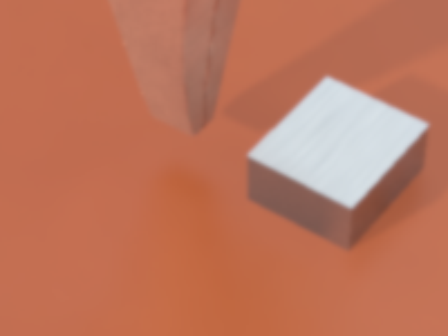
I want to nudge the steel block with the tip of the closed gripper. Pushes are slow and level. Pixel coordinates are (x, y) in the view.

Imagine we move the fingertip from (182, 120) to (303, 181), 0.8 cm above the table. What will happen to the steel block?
It slides, and turns counterclockwise by about 35° (seen from above).
